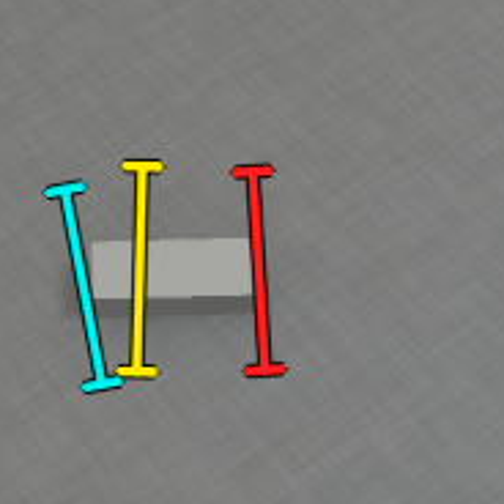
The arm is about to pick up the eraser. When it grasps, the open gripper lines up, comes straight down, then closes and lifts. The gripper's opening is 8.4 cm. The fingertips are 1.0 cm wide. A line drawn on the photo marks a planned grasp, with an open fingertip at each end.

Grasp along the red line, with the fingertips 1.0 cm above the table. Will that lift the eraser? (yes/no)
yes
